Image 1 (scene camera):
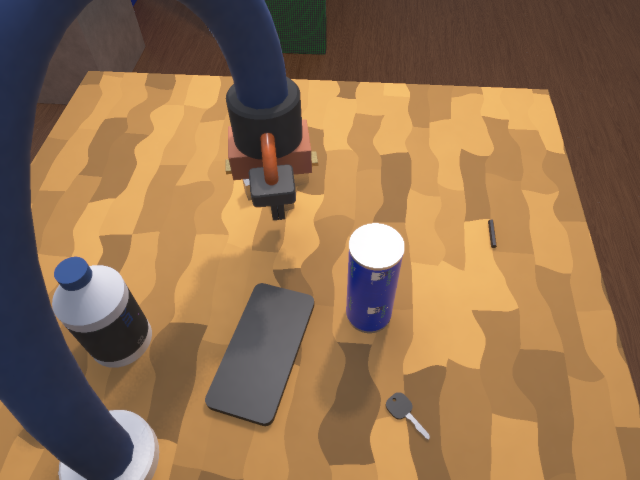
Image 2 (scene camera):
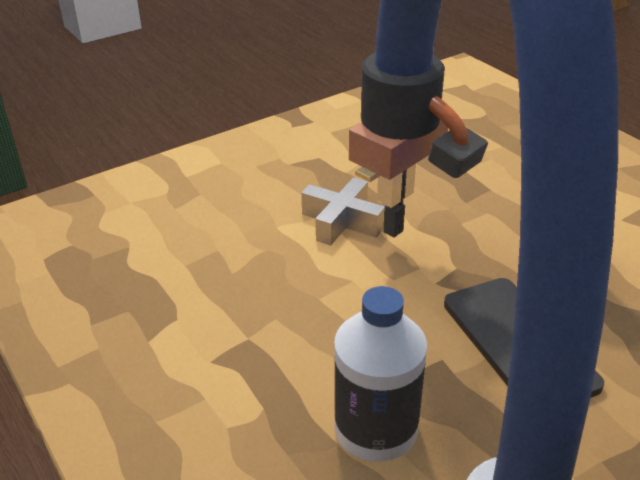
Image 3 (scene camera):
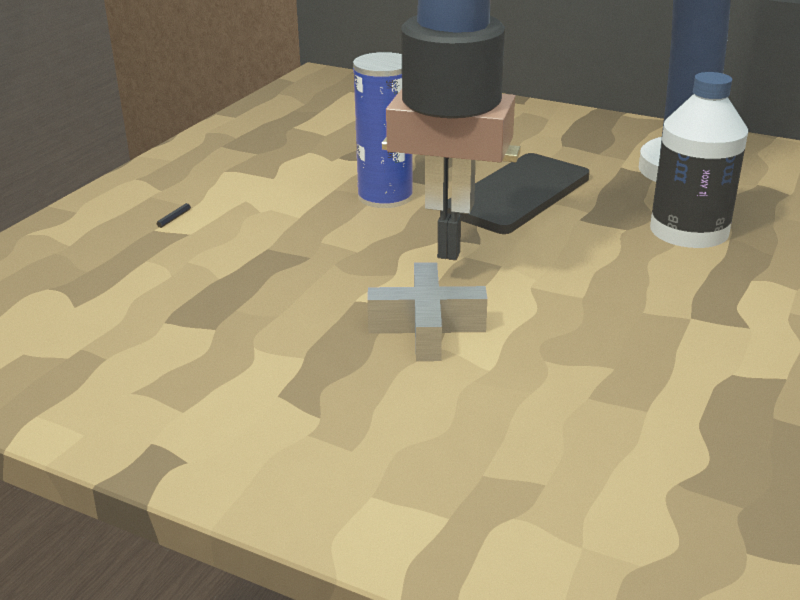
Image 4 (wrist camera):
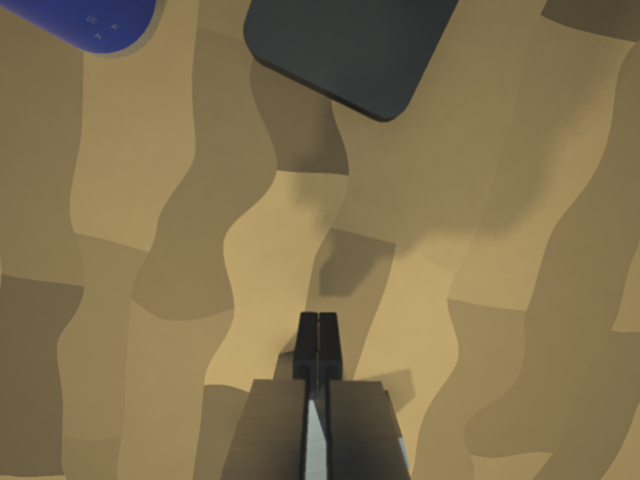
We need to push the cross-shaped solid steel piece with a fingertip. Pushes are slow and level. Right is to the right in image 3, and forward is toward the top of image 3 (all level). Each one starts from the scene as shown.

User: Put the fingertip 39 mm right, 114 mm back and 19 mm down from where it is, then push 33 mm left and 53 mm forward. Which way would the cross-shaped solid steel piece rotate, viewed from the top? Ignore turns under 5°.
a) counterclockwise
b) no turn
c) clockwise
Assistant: a

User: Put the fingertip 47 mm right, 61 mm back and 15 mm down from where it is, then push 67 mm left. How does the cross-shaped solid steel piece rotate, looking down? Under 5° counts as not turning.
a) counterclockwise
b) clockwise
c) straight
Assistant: a

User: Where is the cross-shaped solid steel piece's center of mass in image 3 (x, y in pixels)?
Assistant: [427, 309]

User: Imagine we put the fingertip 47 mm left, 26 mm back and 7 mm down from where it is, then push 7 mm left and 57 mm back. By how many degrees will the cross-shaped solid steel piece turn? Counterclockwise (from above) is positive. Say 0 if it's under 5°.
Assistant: 32

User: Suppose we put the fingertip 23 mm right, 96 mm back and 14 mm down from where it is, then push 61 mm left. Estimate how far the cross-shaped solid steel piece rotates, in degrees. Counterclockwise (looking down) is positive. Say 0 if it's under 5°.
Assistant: -39

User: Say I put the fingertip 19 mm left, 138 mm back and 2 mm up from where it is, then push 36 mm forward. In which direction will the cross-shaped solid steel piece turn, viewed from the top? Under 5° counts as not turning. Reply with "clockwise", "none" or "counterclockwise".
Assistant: none

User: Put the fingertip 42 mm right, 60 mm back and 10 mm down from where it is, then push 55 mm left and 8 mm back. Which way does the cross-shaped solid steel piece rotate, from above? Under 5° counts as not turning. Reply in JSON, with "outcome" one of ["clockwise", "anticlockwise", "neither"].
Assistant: {"outcome": "neither"}
